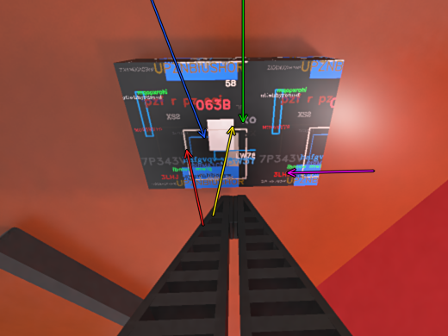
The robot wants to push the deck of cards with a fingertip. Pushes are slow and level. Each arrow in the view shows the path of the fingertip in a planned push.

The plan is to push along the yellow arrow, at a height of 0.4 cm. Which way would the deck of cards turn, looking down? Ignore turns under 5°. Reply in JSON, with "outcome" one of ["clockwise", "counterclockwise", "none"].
{"outcome": "none"}
